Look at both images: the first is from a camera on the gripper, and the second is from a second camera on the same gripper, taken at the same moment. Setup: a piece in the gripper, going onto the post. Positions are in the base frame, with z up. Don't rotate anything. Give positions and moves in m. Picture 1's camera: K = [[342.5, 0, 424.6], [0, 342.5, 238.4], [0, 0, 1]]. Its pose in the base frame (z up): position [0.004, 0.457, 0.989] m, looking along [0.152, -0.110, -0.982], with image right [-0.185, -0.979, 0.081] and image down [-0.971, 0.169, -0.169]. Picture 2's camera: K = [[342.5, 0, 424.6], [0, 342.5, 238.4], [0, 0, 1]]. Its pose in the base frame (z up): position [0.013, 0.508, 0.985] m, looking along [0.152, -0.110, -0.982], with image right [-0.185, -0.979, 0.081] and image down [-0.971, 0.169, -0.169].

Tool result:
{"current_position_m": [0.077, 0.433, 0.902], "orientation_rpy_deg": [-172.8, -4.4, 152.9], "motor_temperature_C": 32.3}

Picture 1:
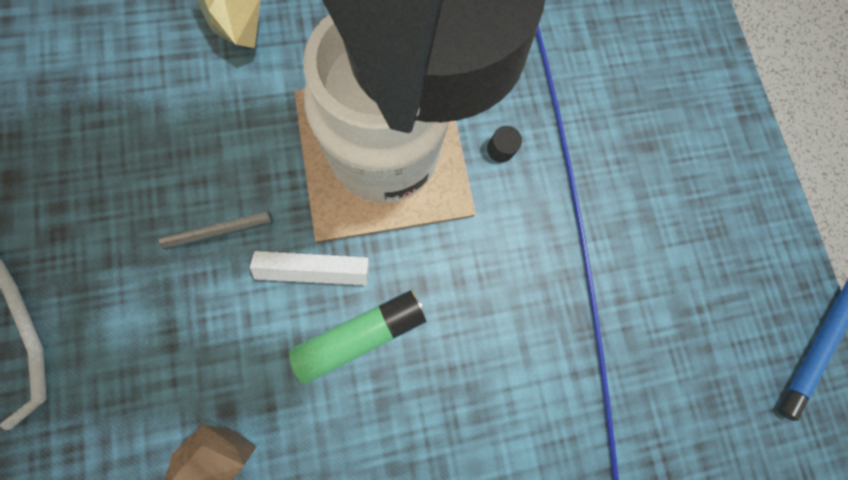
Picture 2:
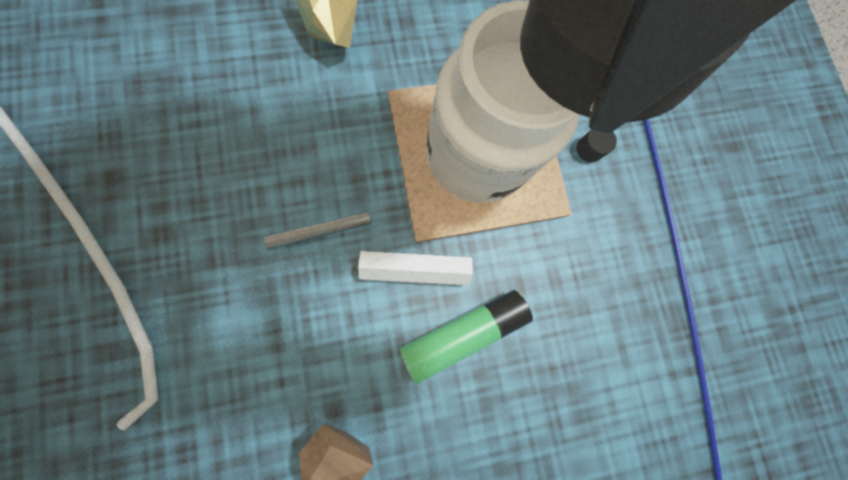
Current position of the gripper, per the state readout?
[0.077, 0.433, 0.902]
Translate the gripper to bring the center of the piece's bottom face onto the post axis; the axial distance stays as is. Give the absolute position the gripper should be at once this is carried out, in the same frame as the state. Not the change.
[0.084, 0.451, 0.902]
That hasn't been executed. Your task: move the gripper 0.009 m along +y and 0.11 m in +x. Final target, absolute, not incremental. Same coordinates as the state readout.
[0.187, 0.442, 0.902]
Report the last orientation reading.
[-172.8, -4.4, 152.9]
